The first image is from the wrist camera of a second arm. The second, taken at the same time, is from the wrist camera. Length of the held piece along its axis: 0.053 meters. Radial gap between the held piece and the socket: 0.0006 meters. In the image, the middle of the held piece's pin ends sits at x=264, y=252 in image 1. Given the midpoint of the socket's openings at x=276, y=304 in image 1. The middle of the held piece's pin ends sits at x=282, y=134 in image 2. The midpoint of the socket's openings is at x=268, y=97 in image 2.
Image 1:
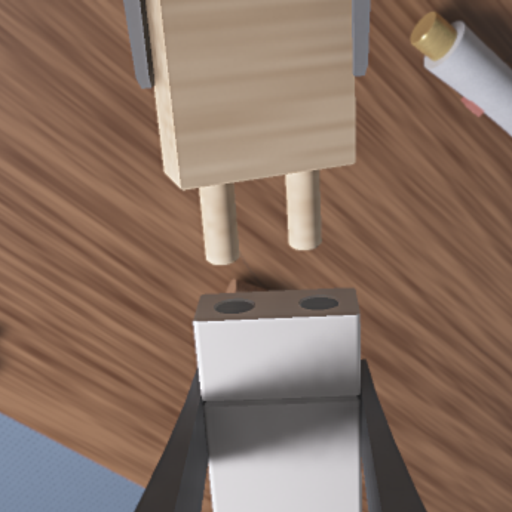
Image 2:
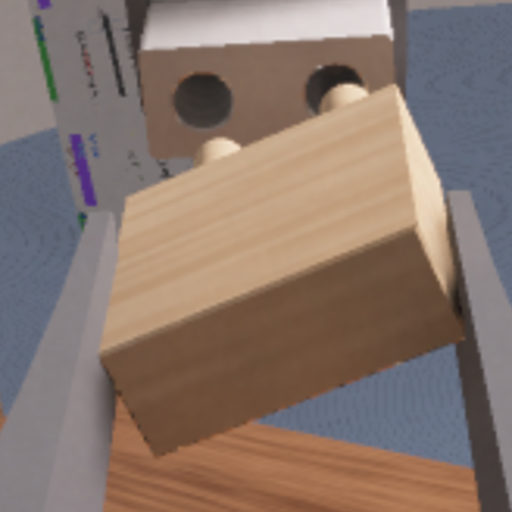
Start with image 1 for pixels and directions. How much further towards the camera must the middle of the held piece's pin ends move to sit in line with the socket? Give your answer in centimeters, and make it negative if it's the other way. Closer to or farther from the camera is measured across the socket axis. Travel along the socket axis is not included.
0.07
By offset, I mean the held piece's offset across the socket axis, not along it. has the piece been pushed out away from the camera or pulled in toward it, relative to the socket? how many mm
pushed out away from the camera, 0.7 mm
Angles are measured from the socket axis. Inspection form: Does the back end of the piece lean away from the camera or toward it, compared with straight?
The back end leans 2° toward the camera.
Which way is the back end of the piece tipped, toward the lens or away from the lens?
Toward the lens
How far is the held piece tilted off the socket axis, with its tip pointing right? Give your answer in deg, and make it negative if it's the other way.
0
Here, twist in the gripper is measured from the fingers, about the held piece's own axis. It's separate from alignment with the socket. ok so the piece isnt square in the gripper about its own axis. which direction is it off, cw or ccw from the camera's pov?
ccw
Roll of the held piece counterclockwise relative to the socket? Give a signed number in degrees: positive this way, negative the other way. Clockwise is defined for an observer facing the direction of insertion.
21
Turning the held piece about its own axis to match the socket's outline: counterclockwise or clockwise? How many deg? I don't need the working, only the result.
Clockwise, 21 degrees
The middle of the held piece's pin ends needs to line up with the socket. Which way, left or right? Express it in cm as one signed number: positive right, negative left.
0.17
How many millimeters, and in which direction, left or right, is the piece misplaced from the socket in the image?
1.7 mm, left
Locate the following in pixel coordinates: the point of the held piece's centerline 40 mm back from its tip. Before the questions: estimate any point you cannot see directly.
x=250, y=27
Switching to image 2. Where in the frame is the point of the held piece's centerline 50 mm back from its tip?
x=281, y=331
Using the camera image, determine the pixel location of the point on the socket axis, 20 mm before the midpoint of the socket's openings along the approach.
x=267, y=165
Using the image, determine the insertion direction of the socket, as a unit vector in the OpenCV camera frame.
[0.02, -0.48, 0.88]
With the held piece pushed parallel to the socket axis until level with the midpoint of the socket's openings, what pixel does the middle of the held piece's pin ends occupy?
x=283, y=101
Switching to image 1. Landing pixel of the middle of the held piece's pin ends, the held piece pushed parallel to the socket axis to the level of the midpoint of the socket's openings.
x=268, y=303
